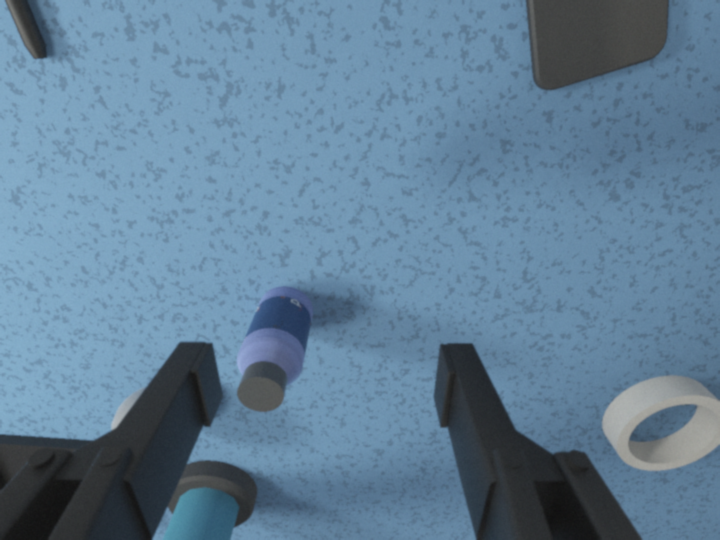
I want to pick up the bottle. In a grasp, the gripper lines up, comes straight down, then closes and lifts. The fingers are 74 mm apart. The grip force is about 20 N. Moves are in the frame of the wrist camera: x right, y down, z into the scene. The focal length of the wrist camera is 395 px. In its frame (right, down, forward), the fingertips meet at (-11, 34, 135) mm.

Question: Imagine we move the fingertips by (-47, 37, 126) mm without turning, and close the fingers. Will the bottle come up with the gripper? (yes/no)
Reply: yes

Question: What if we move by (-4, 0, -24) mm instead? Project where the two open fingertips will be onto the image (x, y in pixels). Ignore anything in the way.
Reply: (174, 390) and (438, 392)

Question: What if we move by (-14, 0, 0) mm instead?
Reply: (176, 369) and (393, 370)
